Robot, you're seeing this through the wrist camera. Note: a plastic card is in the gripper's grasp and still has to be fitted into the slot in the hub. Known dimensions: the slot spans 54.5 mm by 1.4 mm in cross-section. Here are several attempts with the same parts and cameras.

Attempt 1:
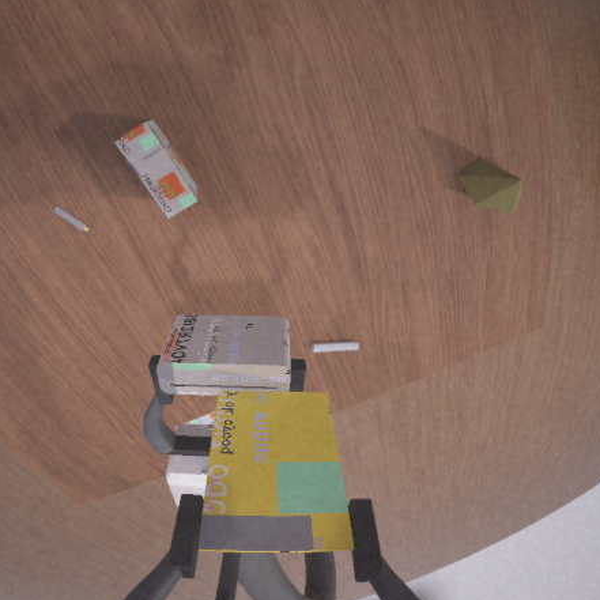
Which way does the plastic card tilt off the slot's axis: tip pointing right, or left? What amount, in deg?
left, 1.4 degrees
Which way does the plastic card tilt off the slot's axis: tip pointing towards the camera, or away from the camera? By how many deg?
away, 3.3 degrees
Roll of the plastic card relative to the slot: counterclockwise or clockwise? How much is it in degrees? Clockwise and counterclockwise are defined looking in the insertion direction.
0.0 degrees
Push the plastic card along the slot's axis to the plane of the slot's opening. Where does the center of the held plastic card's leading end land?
(273, 390)
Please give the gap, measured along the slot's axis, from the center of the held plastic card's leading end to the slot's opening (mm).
0.9 mm

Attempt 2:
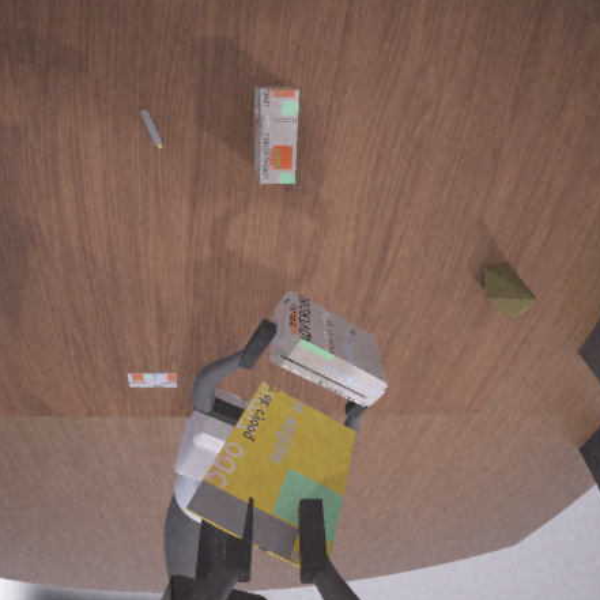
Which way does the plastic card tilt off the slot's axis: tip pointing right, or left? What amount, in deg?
right, 11.9 degrees
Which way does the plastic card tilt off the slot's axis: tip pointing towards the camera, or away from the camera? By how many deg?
away, 11.2 degrees
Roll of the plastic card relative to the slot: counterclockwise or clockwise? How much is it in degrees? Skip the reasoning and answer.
counterclockwise, 7.1 degrees
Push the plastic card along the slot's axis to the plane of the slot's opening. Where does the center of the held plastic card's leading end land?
(309, 386)
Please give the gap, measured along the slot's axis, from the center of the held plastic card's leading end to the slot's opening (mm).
15.9 mm

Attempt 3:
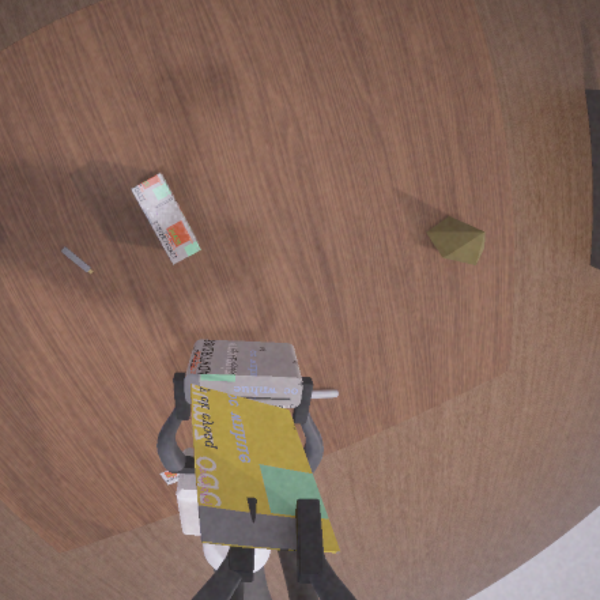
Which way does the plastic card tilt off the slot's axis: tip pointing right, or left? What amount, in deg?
left, 8.3 degrees
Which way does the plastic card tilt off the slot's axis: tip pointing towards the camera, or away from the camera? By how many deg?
towards, 4.0 degrees
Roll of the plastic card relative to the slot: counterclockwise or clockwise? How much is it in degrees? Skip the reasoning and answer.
clockwise, 21.0 degrees
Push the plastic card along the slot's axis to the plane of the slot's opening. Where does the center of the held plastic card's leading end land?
(242, 377)
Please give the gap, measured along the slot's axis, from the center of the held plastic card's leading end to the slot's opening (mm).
20.0 mm

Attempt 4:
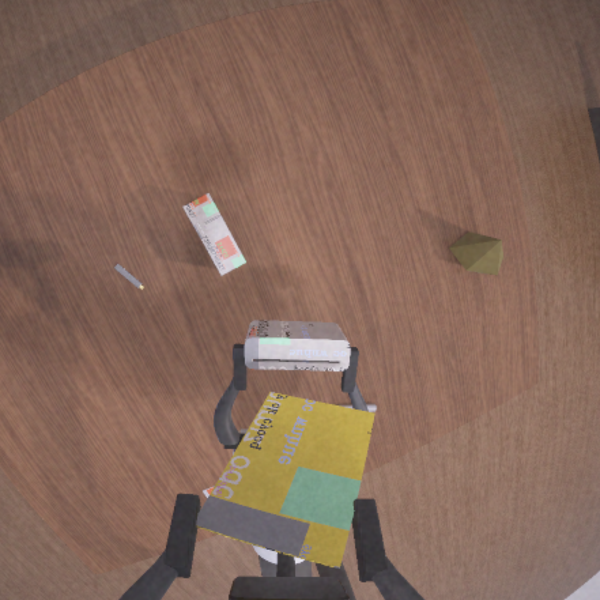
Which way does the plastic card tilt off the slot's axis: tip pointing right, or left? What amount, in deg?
right, 20.4 degrees
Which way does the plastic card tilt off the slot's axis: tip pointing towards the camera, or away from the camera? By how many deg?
towards, 6.7 degrees
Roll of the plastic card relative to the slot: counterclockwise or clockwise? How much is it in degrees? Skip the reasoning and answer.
clockwise, 0.8 degrees
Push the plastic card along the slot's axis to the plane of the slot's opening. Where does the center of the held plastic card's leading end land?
(312, 364)
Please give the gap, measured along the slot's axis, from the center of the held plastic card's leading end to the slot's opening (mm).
53.7 mm

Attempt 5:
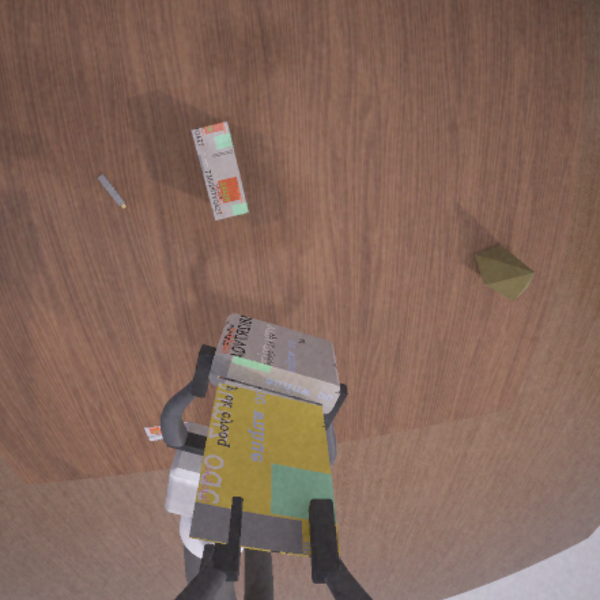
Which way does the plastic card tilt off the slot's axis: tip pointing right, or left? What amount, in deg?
left, 2.3 degrees
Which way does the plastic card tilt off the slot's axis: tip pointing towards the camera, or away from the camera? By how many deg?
towards, 0.5 degrees
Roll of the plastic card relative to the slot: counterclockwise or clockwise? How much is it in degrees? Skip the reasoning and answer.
counterclockwise, 1.0 degrees
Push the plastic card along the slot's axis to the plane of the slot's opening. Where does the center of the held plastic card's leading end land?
(271, 391)
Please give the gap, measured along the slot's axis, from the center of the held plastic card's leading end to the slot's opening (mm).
3.0 mm

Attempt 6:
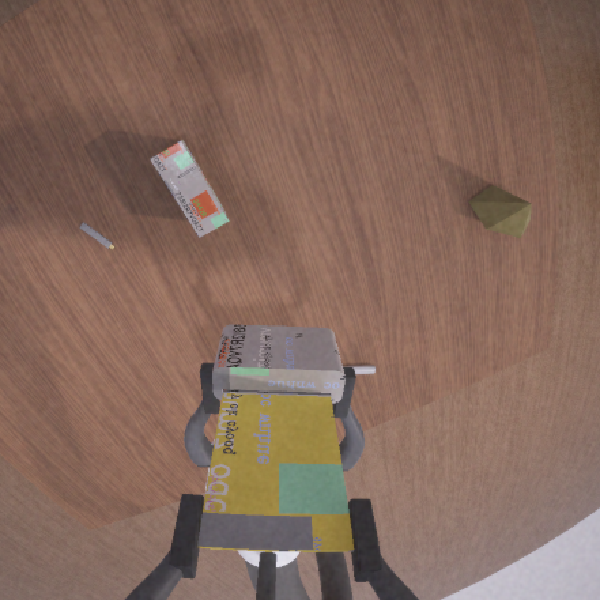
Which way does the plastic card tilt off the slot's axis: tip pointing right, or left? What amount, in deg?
0.0 degrees
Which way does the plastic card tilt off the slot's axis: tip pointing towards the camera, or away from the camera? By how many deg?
0.0 degrees
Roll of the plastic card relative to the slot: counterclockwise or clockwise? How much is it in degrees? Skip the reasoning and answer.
0.0 degrees
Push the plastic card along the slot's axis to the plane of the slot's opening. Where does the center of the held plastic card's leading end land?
(277, 393)
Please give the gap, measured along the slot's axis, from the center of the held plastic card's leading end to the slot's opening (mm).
1.9 mm

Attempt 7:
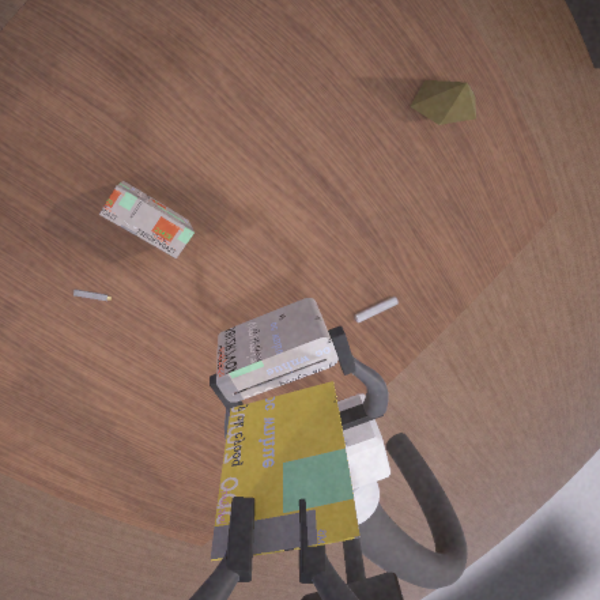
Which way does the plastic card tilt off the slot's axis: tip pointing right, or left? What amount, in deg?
right, 5.7 degrees
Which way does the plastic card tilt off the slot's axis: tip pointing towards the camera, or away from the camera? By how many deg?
away, 4.6 degrees
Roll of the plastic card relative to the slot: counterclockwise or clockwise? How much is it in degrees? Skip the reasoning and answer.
clockwise, 3.0 degrees
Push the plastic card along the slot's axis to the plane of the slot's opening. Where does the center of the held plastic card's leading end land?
(276, 372)
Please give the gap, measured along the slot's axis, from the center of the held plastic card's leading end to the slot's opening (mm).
18.2 mm

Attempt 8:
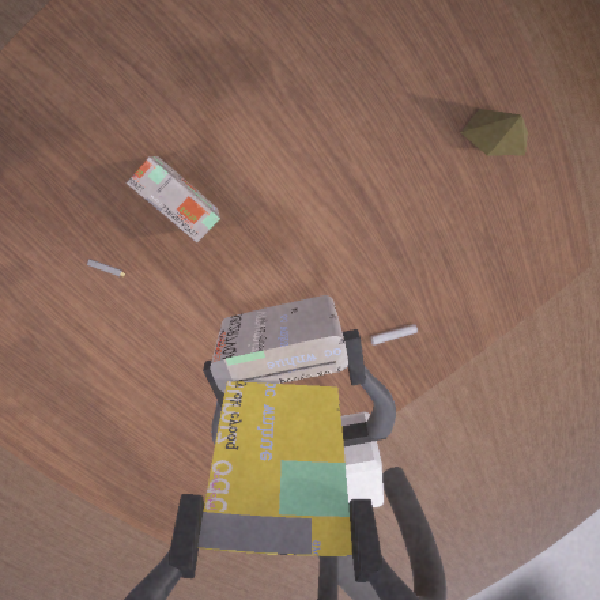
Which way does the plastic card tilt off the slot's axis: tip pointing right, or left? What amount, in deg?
right, 1.6 degrees
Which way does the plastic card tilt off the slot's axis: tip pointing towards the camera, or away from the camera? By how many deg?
towards, 4.8 degrees
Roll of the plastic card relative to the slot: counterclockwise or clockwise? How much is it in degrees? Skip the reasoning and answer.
clockwise, 16.8 degrees
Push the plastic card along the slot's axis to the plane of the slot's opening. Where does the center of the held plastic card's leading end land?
(282, 381)
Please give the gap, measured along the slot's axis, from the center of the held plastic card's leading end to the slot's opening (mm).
2.6 mm
